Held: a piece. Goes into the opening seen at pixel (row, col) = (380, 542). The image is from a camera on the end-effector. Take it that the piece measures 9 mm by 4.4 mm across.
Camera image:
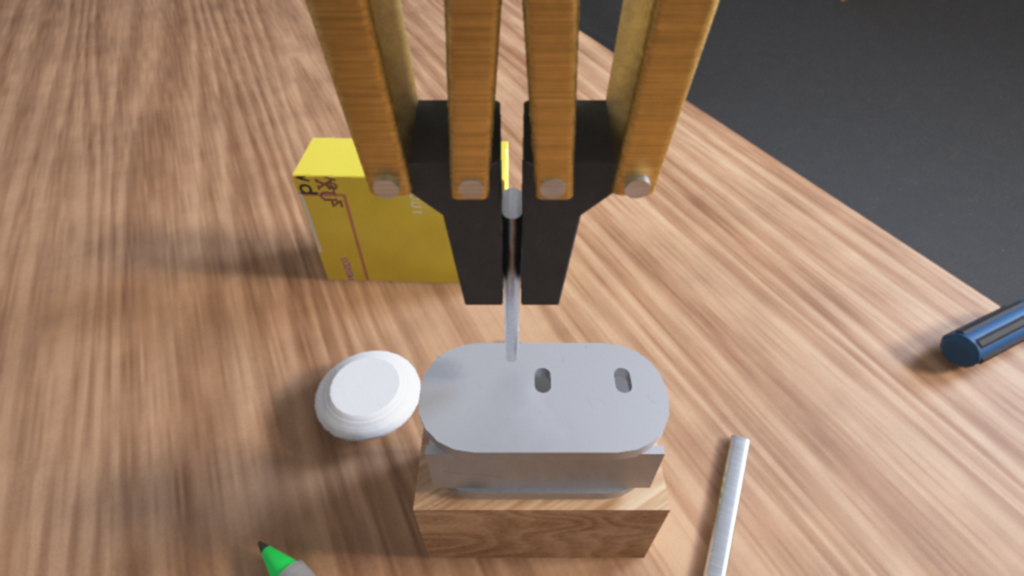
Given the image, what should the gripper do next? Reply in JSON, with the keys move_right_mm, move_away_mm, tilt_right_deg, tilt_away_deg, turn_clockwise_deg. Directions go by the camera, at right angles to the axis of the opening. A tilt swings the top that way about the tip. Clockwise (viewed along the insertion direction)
{"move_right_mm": 11.0, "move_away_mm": -4.1, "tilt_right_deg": -1, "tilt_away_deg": 11, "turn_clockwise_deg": 0}
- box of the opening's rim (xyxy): [534, 368, 551, 392]
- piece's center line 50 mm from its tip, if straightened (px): [511, 236]
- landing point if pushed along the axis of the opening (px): [511, 368]
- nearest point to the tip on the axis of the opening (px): [544, 361]
